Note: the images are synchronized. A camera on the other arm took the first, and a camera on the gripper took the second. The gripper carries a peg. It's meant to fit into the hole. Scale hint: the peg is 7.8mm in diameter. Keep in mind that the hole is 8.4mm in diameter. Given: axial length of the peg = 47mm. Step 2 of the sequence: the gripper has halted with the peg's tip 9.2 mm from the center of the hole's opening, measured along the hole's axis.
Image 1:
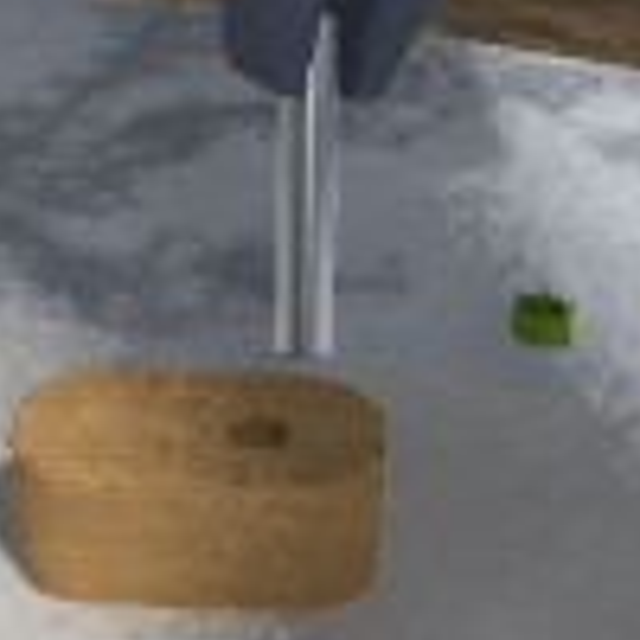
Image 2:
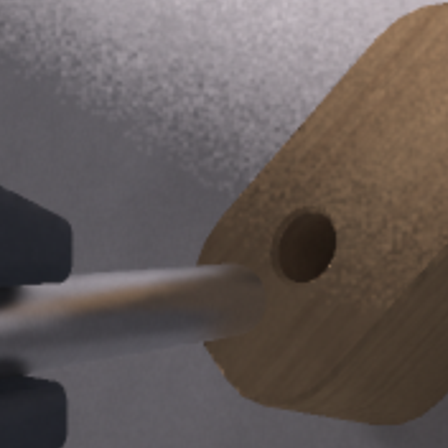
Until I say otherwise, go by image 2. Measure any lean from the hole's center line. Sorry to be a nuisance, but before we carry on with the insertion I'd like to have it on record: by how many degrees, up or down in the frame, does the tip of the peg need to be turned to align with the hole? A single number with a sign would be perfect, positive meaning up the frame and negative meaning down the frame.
-10°
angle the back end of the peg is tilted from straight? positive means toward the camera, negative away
+19°
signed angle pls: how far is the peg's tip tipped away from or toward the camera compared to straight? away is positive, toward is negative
+19°
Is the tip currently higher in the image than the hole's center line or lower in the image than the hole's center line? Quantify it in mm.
lower, 7.9 mm
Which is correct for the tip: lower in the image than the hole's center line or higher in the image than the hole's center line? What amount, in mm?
lower, 7.9 mm
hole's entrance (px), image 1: (256, 429)
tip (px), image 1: (303, 354)
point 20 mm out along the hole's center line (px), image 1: (260, 302)
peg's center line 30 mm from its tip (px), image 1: (307, 134)
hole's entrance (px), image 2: (303, 246)
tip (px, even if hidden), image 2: (234, 299)
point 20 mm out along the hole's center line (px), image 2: (173, 201)
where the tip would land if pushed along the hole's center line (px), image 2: (291, 314)
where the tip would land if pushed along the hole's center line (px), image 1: (301, 410)
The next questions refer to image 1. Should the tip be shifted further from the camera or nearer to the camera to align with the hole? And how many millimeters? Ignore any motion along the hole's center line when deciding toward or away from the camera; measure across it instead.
nearer, 5.3 mm
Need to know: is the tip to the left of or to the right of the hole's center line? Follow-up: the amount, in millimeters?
right, 6.0 mm
